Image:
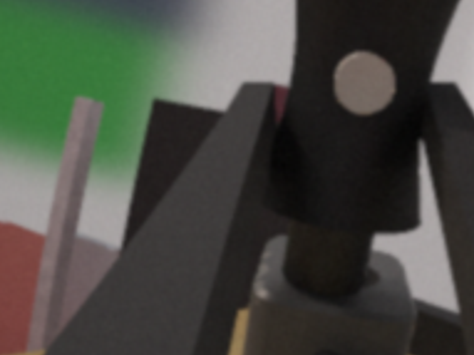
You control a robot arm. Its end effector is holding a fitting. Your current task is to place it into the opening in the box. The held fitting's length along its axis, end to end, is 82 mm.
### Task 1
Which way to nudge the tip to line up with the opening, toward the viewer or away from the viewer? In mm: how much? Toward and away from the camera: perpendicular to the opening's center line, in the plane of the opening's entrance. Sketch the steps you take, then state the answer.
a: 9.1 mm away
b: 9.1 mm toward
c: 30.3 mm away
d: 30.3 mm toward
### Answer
Tip at (322, 280), opening at (342, 271)
Gap along the axis ≈ 0.8 mm
Pushed straight in, it lands at (321, 284)
Its miss has a component of 17.0 px toward the viewer
Scale that way ≈ 1.87 px/mm
Offset = 17.0 / 1.87 = 9.1 mm
Answer: a
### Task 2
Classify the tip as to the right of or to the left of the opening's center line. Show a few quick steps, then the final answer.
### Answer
Tip at (322, 280), opening at (342, 271)
Gap along the axis ≈ 0.8 mm
Pushed straight in, it lands at (321, 284)
Its miss has a component of 17.6 px to the left
Scale that way ≈ 5.43 px/mm
Offset = 17.6 / 5.43 = 3.2 mm
Answer: left
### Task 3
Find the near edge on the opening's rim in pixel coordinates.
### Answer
(340, 285)
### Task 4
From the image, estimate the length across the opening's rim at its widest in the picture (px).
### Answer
79
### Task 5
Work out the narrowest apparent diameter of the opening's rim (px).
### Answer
26
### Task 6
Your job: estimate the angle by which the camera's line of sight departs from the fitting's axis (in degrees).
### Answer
69
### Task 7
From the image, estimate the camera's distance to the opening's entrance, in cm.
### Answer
12.9 cm
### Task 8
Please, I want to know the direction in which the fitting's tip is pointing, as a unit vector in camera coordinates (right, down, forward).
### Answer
[-0.18, 0.98, 0.06]
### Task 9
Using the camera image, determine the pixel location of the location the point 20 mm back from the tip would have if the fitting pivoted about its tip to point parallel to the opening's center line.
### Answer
(342, 173)
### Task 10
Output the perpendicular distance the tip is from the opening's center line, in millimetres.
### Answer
9.6
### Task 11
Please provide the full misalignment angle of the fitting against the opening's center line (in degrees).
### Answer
0
